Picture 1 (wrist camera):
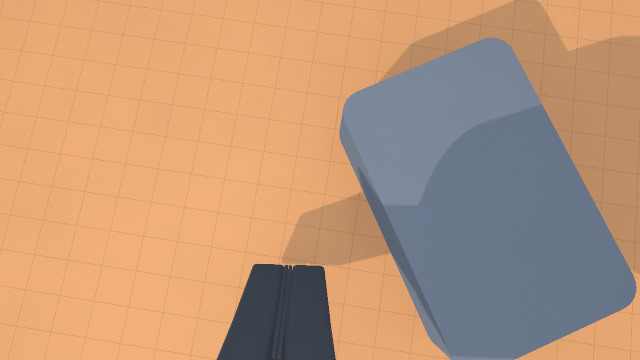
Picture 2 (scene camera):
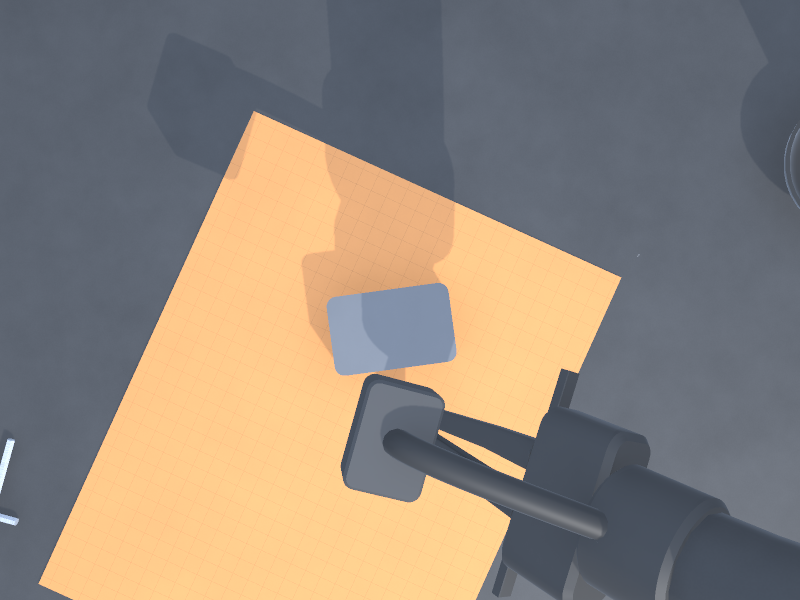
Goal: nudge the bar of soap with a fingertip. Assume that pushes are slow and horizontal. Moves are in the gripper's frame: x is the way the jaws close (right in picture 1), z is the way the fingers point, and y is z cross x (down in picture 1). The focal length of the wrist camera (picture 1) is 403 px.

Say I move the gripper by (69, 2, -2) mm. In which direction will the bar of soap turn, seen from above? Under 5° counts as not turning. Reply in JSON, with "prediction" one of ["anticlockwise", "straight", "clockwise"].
{"prediction": "anticlockwise"}

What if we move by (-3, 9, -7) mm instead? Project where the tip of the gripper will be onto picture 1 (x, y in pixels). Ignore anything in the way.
(276, 317)

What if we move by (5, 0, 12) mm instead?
(306, 252)
